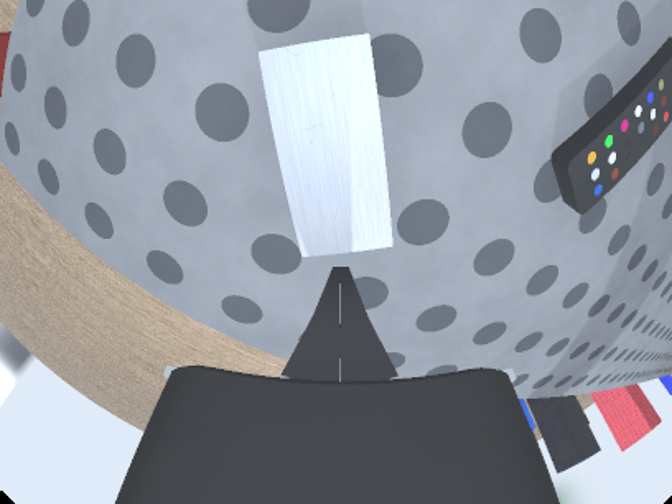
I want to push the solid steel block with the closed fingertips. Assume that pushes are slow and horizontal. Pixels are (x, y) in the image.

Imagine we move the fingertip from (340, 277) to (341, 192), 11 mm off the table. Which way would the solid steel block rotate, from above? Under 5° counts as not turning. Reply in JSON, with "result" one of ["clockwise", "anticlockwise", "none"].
{"result": "none"}
